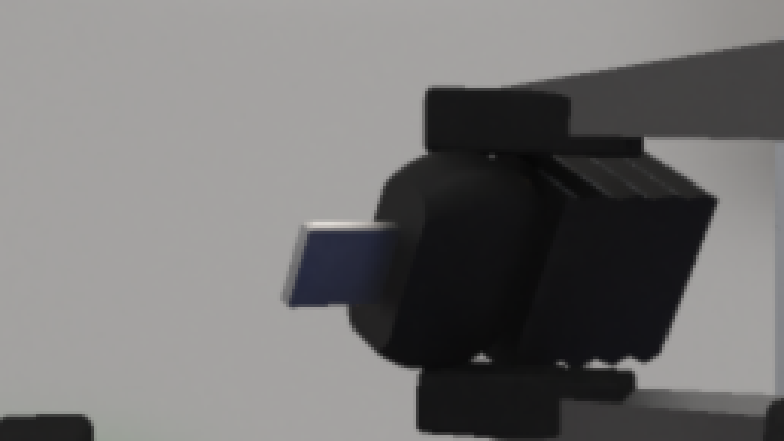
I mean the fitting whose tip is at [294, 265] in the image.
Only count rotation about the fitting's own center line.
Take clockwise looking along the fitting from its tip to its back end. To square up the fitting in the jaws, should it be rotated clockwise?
no
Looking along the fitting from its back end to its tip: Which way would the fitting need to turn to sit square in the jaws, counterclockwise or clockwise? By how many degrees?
24° clockwise
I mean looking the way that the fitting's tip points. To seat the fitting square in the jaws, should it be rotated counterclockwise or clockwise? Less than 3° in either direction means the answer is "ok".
clockwise
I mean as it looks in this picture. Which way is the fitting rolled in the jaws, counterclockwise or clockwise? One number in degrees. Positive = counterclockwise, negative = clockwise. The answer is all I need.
-24
